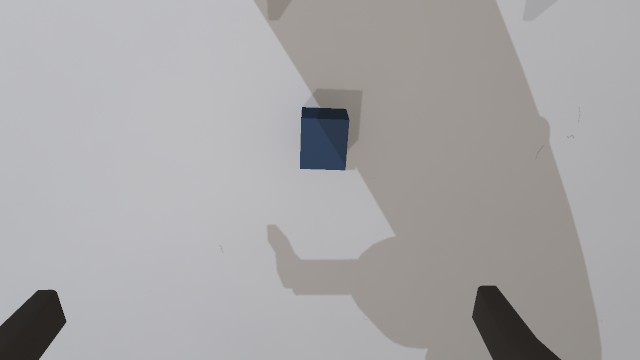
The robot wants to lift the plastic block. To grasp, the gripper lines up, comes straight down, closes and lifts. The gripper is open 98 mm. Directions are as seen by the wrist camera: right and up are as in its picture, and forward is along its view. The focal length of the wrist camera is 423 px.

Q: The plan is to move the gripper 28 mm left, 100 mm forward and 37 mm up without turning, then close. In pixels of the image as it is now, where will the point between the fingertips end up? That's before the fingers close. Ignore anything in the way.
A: [235, 165]

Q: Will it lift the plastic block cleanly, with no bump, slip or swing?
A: No.
